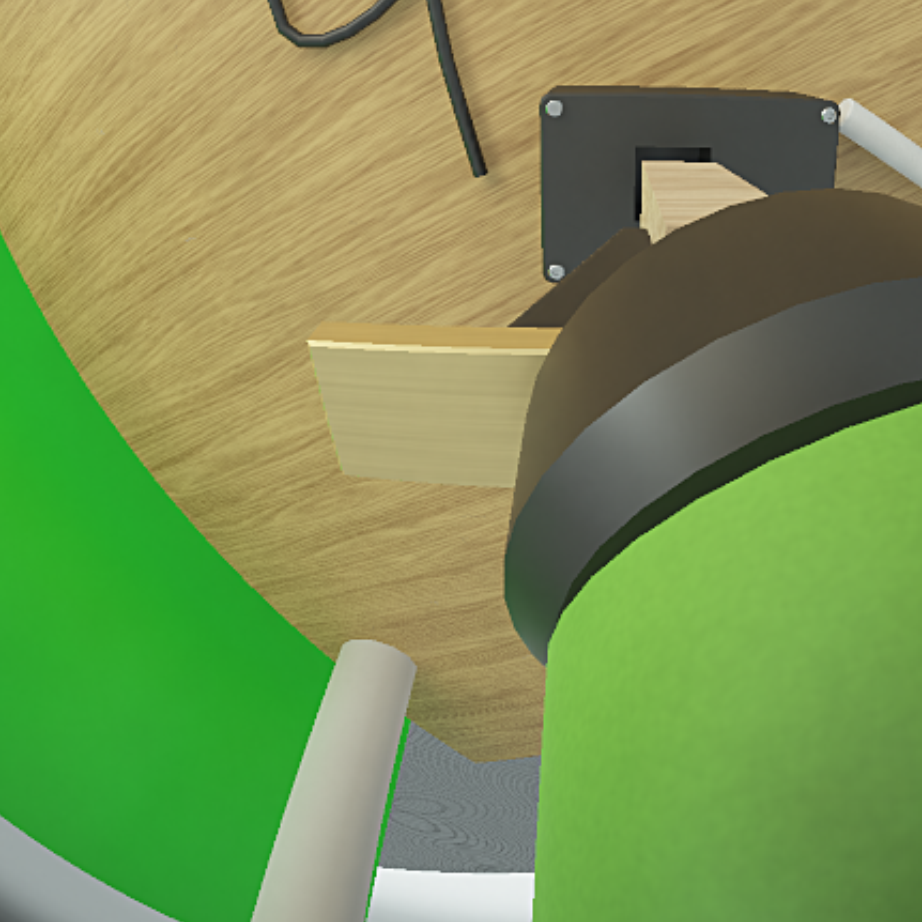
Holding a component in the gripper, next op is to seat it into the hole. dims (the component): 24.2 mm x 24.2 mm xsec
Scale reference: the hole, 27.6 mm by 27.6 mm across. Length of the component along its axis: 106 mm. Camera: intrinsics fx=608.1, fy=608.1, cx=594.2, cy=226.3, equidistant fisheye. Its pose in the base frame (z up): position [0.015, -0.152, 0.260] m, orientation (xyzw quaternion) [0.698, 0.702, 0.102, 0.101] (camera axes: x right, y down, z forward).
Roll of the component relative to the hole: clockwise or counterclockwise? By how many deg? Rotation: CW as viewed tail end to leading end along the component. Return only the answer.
0 degrees

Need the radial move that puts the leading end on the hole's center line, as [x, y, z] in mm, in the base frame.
[0.2, 0.9, 0.0]

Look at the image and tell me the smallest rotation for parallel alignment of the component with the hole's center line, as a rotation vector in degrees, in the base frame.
[-2, 5, 0]

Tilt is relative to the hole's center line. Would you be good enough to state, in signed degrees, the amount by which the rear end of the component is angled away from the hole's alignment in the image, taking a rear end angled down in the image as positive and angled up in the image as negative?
-5°

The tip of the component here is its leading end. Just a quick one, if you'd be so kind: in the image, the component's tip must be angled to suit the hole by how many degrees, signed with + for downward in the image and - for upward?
-5°

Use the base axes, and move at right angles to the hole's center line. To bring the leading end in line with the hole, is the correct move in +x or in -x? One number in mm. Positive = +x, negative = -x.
0.2
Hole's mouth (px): x=672, y=184
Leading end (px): x=678, y=198
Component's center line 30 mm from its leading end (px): x=688, y=215
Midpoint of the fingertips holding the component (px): x=709, y=256
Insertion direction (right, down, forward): [0.00, -0.28, 0.96]
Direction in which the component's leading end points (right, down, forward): [0.04, -0.20, 0.98]

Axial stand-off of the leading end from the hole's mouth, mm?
Unclear when looking along the axis: probably 15 to 38 mm. A side view would help.
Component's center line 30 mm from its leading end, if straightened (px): x=692, y=224
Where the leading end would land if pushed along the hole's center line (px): x=670, y=184
